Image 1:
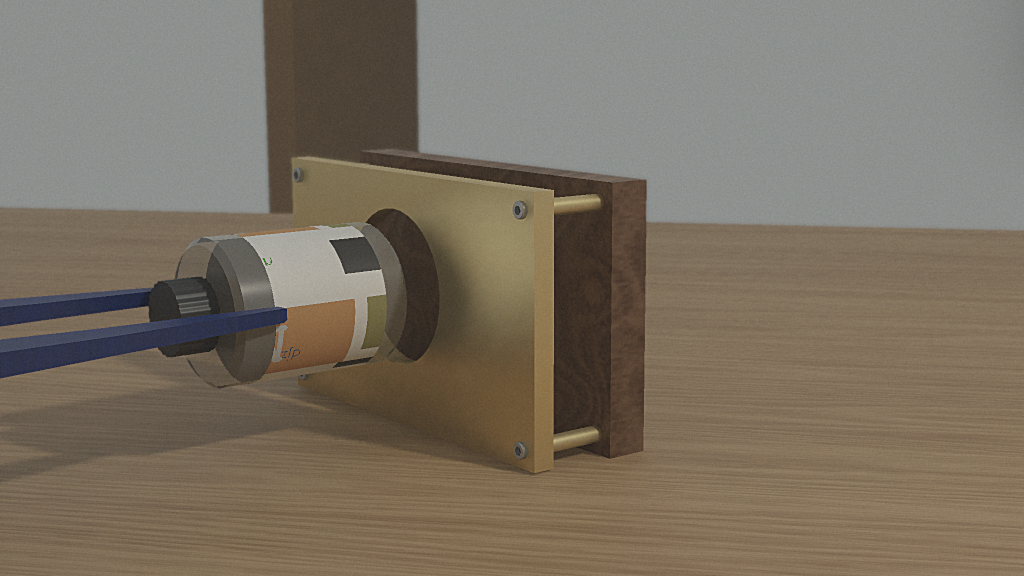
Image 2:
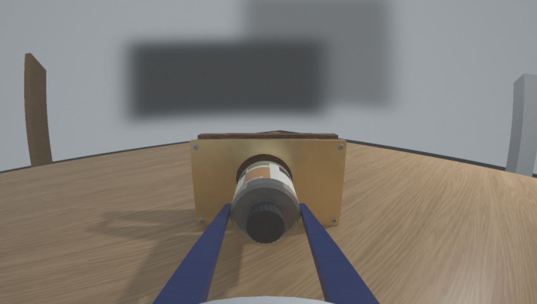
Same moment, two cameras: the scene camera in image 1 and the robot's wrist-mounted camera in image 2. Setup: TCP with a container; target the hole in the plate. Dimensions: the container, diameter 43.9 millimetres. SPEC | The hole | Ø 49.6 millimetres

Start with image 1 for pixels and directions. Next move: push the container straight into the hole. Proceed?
Yes. It's lined up and straight, so slide it straight in.
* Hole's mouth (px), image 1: [394, 286]
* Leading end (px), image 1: [371, 291]
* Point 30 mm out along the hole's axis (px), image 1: [311, 297]
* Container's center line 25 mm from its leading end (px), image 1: [300, 301]
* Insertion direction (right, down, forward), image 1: [0.79, -0.11, 0.60]
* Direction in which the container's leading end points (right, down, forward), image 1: [0.79, -0.11, 0.60]
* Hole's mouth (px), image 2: [263, 182]
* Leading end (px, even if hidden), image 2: [265, 186]
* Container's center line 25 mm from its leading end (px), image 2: [265, 197]
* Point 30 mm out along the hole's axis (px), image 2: [263, 195]
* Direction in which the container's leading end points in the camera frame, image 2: [-0.01, -0.22, 0.98]
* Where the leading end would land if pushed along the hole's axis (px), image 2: [265, 182]
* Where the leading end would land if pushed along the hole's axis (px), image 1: [396, 288]

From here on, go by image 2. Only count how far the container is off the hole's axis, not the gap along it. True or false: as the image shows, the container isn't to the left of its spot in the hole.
True

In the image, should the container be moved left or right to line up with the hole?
Left

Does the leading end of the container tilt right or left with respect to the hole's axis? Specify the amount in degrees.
0 degrees
